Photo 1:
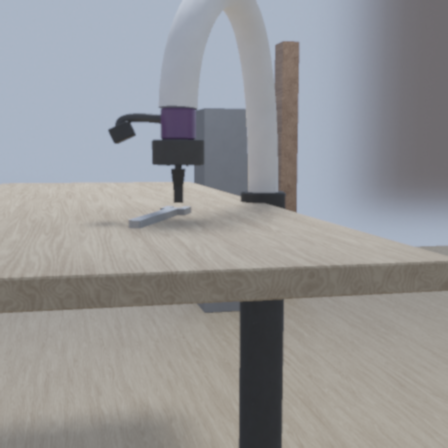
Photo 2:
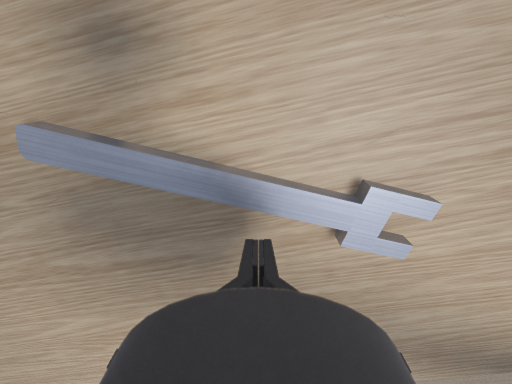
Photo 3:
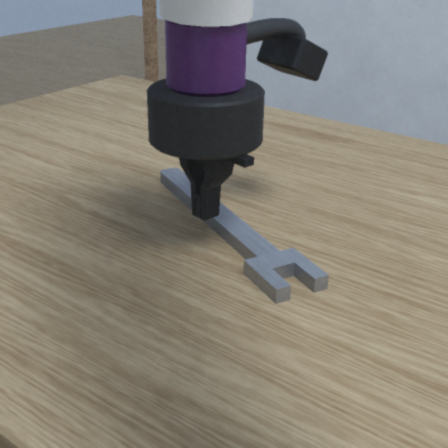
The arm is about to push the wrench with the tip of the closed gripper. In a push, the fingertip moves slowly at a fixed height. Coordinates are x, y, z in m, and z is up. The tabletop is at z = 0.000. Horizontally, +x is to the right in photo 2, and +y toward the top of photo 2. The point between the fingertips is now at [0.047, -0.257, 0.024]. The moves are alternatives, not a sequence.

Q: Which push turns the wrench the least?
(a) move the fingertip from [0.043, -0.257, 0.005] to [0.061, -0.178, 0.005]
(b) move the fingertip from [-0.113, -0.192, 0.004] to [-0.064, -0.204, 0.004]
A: (b)
